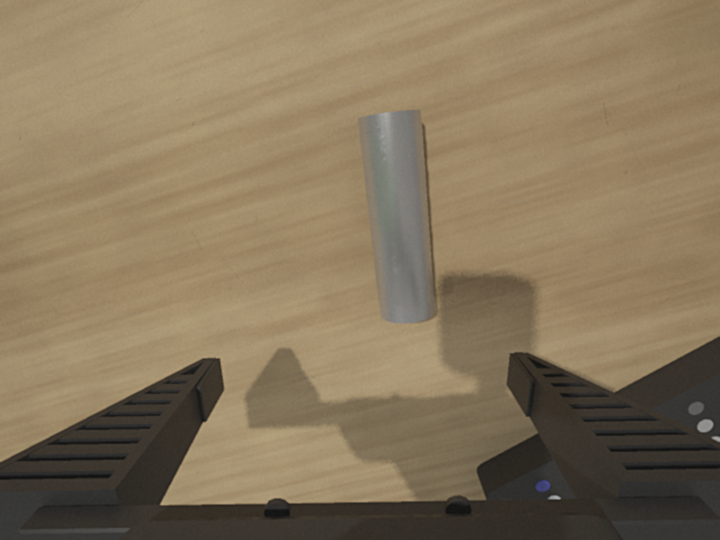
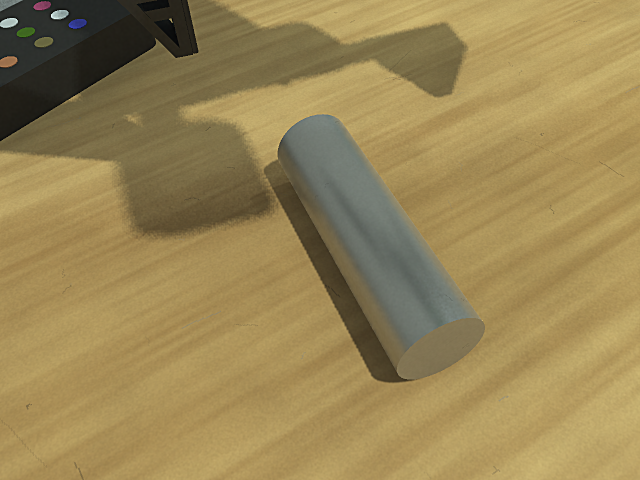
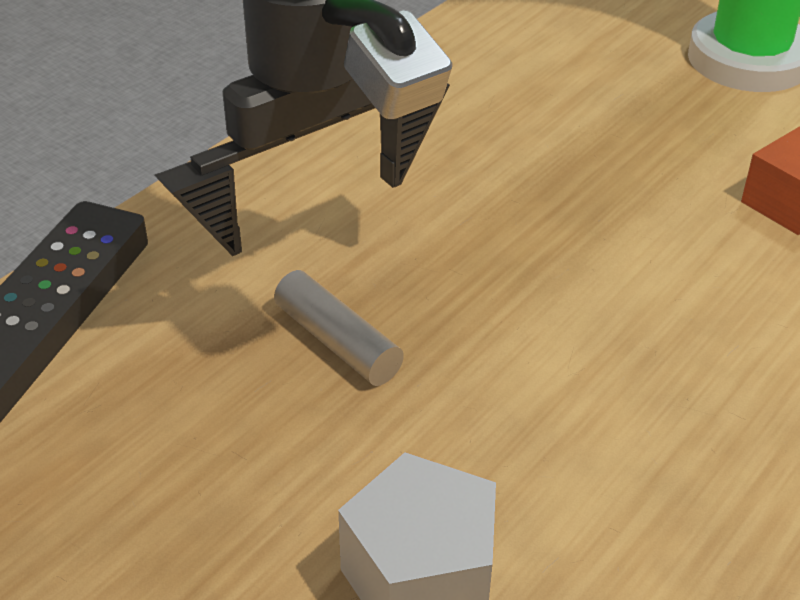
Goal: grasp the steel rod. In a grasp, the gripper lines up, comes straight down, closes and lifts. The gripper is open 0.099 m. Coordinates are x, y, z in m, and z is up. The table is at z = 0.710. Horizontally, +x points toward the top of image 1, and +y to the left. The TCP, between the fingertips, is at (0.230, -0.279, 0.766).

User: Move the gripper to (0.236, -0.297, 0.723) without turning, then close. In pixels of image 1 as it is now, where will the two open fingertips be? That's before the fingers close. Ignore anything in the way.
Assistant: (295, 308) and (516, 304)

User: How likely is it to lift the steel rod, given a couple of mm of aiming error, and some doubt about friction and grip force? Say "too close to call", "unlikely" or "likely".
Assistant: too close to call
